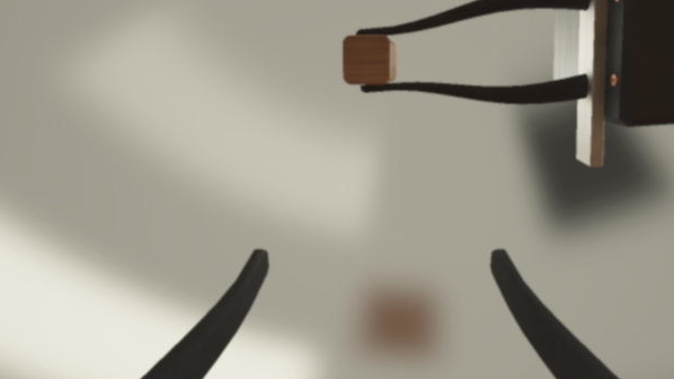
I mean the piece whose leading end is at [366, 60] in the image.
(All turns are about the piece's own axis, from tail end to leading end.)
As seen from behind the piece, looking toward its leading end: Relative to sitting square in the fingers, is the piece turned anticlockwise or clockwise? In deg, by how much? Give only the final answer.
5° anticlockwise
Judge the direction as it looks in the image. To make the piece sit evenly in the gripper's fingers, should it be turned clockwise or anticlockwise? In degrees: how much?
5° anticlockwise
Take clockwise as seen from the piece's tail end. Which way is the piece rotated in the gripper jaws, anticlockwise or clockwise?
anticlockwise
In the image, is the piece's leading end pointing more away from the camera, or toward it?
toward
